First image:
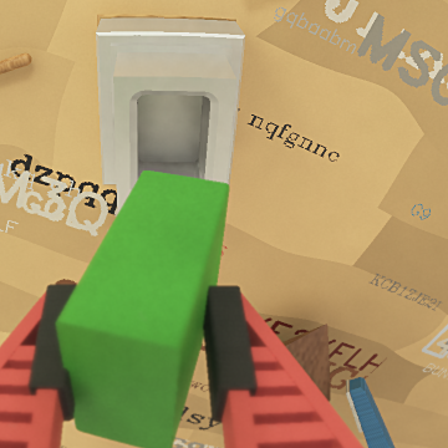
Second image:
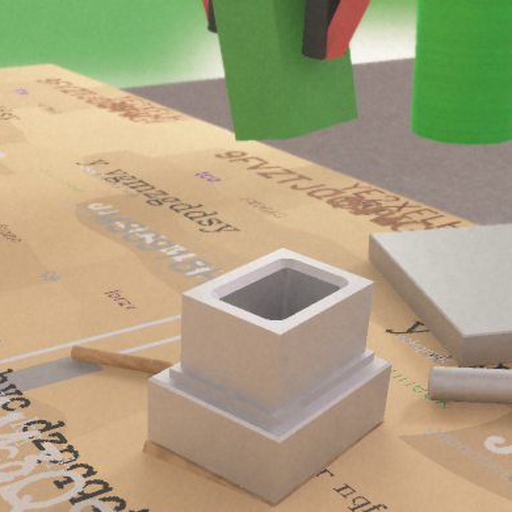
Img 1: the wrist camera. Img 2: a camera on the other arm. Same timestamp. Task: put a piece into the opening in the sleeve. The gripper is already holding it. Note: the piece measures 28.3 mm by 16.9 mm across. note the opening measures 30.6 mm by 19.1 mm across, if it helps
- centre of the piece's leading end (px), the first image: [181, 236]
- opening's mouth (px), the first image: [172, 150]
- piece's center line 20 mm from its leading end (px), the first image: [155, 303]
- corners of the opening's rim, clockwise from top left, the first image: [137, 97], [211, 99], [203, 197], [137, 196]
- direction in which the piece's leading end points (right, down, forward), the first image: [0.28, -0.66, 0.70]
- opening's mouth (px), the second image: [281, 287]
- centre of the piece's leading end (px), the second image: [298, 129]
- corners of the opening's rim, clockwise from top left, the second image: [215, 293], [287, 259], [344, 281], [275, 318]
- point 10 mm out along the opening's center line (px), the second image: [284, 251]
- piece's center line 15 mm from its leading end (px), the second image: [289, 63]
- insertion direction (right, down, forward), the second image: [-0.10, 0.84, 0.53]
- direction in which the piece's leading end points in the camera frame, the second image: [0.13, 0.91, 0.39]
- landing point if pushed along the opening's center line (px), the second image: [285, 285]
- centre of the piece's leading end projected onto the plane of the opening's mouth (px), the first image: [172, 143]

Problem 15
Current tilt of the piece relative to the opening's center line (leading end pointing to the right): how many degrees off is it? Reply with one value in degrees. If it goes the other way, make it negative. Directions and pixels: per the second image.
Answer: 13

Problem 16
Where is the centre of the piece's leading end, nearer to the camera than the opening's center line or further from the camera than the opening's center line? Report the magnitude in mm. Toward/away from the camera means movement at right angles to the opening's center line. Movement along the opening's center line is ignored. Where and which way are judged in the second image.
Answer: further, 2 mm

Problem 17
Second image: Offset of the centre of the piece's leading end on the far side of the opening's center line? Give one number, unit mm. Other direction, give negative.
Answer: 2

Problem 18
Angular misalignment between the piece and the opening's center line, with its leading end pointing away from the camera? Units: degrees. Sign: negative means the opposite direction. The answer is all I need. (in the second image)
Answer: -9
